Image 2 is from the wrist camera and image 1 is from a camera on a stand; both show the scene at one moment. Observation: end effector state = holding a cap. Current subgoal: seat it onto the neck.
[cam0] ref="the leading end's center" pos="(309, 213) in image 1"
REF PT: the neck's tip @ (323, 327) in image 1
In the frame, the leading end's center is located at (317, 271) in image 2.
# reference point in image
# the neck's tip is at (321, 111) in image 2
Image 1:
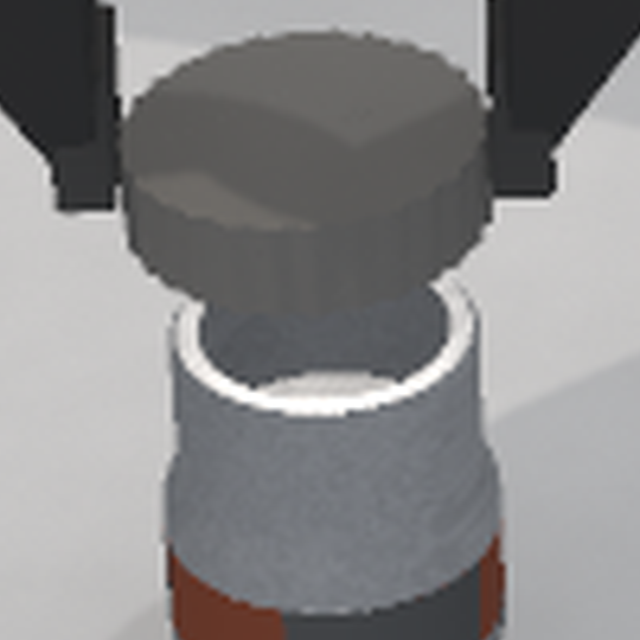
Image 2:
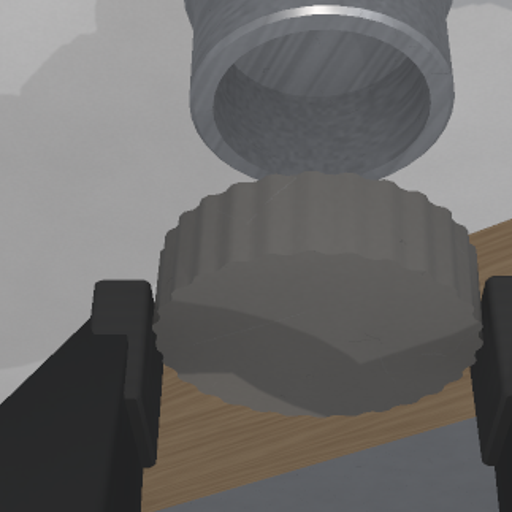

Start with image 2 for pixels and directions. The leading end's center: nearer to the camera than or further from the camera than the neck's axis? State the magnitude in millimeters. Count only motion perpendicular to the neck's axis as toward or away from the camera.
Further, 8.3 mm

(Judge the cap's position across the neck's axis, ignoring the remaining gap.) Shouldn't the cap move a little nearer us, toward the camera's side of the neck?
Yes

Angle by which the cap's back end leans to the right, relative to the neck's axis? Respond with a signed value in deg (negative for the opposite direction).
-2

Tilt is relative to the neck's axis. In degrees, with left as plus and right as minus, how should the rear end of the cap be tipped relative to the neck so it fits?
-2°
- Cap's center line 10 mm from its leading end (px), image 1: (303, 140)
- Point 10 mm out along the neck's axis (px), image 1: (320, 257)
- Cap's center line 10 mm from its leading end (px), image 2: (316, 334)
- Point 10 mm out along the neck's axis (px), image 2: (322, 166)
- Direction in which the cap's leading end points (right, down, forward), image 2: [0.04, -0.85, 0.53]
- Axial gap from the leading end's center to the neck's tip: 21.6 mm
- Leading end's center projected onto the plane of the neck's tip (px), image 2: (314, 150)
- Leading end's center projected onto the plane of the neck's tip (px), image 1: (316, 366)
